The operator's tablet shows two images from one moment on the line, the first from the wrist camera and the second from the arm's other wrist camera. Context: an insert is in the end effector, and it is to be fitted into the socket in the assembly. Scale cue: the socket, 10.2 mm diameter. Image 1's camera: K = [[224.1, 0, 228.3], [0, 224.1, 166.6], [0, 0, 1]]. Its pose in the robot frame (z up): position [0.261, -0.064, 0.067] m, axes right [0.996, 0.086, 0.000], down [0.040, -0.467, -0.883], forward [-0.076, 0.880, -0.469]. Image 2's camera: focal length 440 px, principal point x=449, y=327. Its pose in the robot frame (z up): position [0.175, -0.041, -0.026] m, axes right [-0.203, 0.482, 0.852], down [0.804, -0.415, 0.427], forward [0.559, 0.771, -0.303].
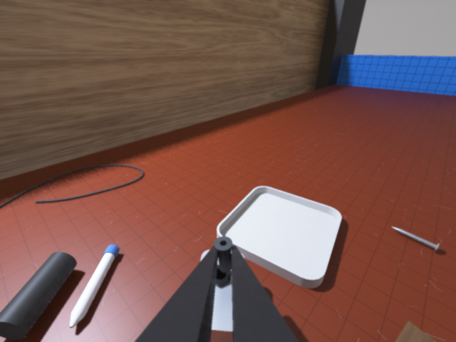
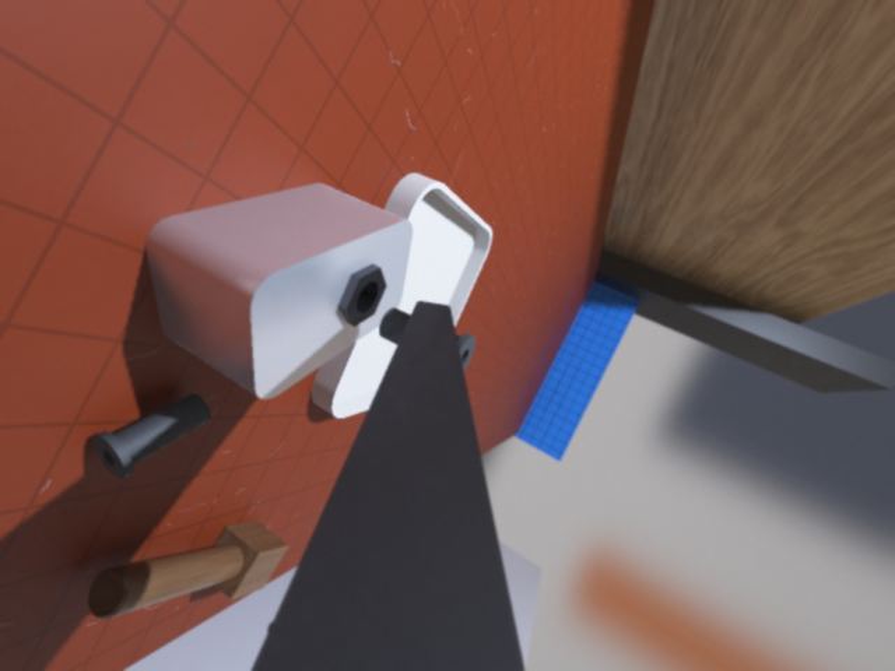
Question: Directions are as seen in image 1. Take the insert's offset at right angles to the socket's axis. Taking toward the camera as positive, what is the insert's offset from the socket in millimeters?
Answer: 1 mm

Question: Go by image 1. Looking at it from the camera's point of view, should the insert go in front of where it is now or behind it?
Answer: behind

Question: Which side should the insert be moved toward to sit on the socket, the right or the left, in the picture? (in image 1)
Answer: left
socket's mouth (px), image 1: x=220, y=273
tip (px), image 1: x=225, y=267
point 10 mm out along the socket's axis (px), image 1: x=220, y=265
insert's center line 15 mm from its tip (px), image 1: x=224, y=253
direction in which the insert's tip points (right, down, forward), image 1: [0.06, 0.88, 0.47]
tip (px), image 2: x=389, y=322
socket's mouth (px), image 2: x=367, y=297
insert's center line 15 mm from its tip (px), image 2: x=432, y=342
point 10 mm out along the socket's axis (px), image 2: x=395, y=311
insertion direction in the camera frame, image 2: [-0.85, -0.43, 0.30]
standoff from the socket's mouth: 9 mm
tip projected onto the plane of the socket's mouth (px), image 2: x=365, y=310
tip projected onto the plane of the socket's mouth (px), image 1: x=225, y=274
